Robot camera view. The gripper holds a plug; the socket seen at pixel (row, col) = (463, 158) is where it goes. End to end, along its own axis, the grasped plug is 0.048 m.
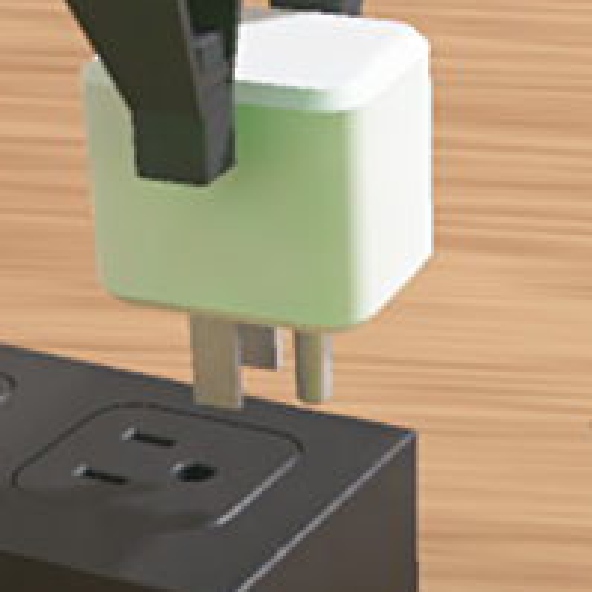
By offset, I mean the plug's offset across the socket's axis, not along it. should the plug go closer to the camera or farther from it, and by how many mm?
farther from the camera, 9.2 mm

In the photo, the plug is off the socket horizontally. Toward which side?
The right side

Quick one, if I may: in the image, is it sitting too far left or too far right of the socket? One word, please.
right

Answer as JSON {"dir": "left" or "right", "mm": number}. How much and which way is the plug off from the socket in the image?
{"dir": "right", "mm": 16.3}

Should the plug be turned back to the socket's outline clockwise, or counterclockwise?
clockwise

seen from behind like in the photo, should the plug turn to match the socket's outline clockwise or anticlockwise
clockwise

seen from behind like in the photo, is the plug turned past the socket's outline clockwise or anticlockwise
anticlockwise
